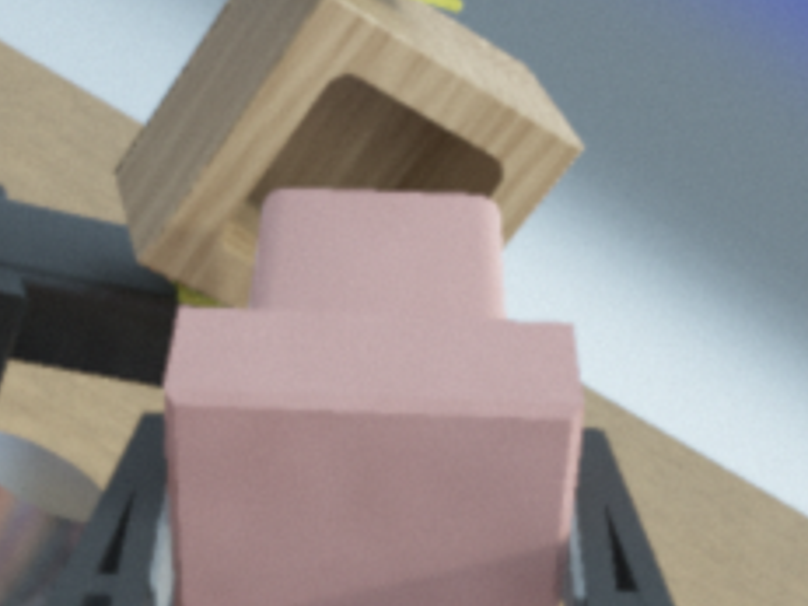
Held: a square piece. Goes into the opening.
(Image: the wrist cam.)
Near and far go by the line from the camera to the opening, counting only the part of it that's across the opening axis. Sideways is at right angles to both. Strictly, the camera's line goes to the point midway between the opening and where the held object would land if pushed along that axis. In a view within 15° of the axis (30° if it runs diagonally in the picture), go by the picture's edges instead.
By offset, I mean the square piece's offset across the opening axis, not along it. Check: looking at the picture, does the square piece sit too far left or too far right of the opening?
Too far left

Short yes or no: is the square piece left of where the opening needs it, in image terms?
Yes

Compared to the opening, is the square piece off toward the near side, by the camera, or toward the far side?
Toward the far side, 2 mm.

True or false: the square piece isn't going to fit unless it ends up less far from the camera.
True

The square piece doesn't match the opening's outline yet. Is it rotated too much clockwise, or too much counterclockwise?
It's rotated too much counterclockwise.

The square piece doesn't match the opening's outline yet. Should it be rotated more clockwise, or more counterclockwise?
It should be rotated more clockwise.

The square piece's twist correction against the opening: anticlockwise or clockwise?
The twist correction is clockwise.

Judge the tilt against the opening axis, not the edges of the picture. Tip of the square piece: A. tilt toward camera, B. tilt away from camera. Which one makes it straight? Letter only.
A

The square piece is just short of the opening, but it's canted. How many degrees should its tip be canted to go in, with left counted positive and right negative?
+14°
